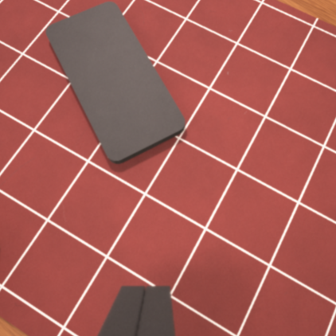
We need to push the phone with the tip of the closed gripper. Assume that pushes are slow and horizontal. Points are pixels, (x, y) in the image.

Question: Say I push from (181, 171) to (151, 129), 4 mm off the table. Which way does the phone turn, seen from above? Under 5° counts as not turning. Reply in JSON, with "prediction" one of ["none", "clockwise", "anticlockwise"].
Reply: {"prediction": "none"}
